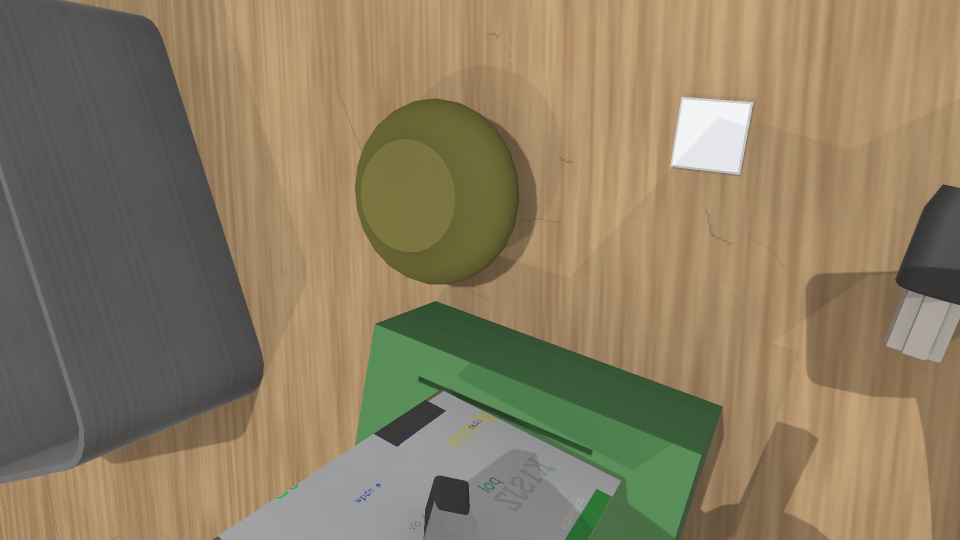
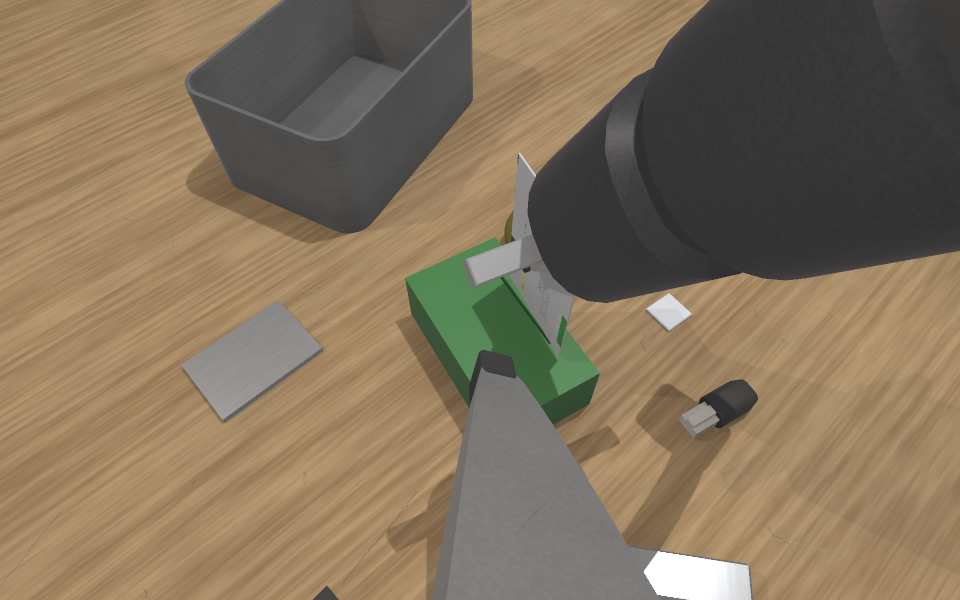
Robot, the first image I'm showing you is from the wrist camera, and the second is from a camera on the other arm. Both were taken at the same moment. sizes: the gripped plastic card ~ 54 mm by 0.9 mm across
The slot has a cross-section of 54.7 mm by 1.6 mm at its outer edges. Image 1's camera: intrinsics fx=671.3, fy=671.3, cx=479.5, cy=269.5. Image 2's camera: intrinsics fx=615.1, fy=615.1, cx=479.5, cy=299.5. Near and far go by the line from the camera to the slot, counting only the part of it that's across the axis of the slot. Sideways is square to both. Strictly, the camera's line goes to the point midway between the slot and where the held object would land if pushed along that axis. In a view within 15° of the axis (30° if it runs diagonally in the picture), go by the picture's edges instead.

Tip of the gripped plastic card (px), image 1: (526, 433)
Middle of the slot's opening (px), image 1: (499, 414)
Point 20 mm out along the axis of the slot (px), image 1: (465, 441)
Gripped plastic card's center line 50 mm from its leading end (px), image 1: (432, 528)
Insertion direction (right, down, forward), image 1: [0.46, -0.15, 0.87]
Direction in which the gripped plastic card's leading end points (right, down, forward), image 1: [0.44, -0.16, 0.89]
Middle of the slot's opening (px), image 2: (521, 303)
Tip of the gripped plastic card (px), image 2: (533, 313)
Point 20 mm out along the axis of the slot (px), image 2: (523, 281)
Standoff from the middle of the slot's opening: 5 mm
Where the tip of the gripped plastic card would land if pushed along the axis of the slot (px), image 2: (532, 318)
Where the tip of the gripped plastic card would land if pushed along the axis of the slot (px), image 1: (532, 427)

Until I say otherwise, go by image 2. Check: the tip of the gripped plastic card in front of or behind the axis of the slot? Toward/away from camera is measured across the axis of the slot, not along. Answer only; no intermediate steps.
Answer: In front

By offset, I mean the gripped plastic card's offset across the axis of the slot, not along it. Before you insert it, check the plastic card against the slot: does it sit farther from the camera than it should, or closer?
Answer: Closer

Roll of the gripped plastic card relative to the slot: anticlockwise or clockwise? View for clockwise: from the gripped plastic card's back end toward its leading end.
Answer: Clockwise

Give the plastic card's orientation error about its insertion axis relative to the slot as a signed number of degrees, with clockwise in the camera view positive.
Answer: 5°
